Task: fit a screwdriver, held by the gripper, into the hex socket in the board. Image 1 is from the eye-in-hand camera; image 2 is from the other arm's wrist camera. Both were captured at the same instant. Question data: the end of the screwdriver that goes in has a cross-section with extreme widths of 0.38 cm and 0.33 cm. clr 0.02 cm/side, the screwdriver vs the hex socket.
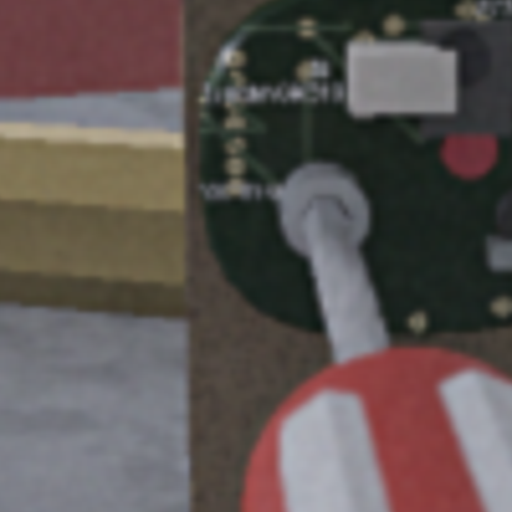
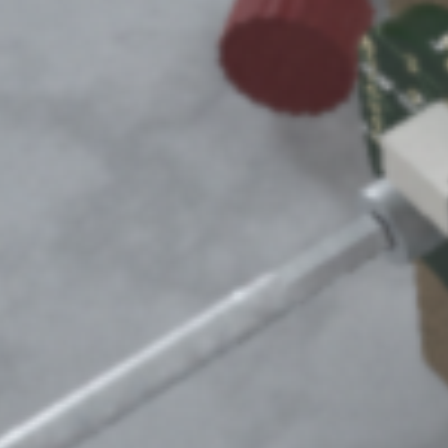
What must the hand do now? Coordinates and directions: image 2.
It's lined up and straight, so push it straight in.
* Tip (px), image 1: (324, 218)
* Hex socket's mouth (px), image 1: (325, 217)
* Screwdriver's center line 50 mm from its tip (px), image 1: (372, 387)
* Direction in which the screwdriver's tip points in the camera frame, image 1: [0.00, -0.34, 0.94]
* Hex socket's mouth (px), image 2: (380, 230)
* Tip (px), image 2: (378, 230)
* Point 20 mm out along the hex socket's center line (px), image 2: (179, 356)
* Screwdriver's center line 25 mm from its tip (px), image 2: (122, 390)
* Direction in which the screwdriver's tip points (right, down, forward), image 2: [0.75, -0.47, 0.46]
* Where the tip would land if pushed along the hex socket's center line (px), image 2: (380, 229)
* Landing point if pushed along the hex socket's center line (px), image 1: (324, 218)

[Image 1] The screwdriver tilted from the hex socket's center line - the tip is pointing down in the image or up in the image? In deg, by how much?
0°

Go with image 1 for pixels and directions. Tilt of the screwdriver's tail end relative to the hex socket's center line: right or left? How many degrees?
0°
